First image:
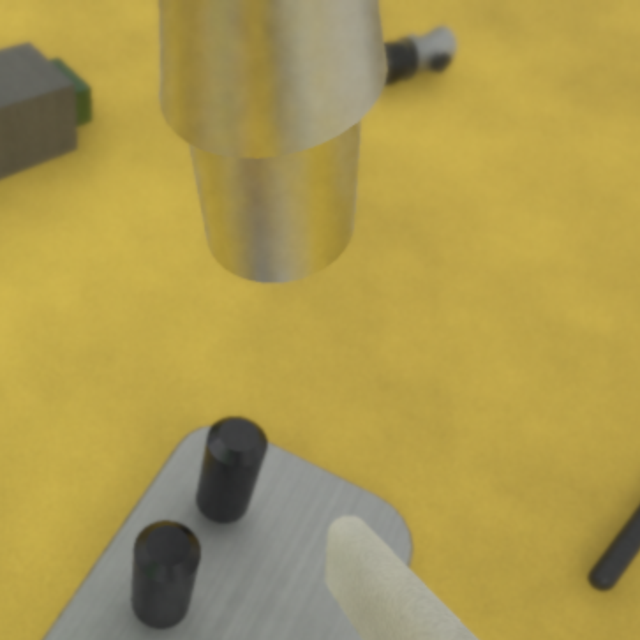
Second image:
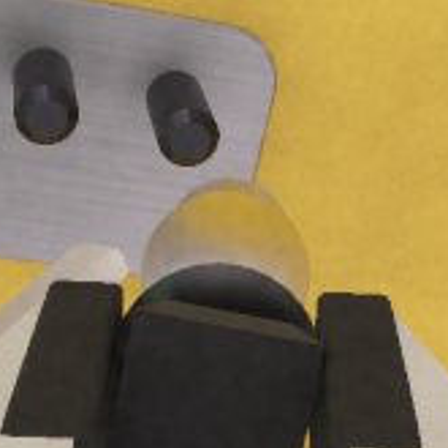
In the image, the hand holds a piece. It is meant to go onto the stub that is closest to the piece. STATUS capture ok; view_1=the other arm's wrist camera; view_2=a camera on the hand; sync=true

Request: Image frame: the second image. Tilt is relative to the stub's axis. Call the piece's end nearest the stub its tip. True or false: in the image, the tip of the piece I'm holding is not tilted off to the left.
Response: True
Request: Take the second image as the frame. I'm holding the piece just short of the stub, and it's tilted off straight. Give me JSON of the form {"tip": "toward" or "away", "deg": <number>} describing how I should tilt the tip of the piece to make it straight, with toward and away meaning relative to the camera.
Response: {"tip": "toward", "deg": 13.9}
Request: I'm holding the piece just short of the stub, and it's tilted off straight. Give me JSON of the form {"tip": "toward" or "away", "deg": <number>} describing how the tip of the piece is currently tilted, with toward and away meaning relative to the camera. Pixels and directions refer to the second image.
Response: {"tip": "away", "deg": 13.9}
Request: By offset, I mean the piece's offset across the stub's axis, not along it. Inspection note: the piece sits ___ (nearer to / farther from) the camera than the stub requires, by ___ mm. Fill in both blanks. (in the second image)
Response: Nearer to, 1.5 mm
